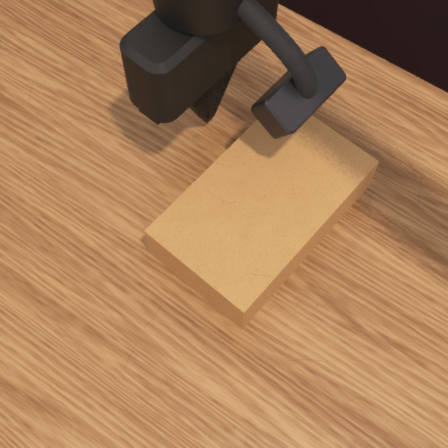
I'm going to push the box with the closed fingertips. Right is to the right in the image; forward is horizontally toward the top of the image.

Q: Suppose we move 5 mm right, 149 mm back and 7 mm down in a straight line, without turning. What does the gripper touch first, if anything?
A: The box
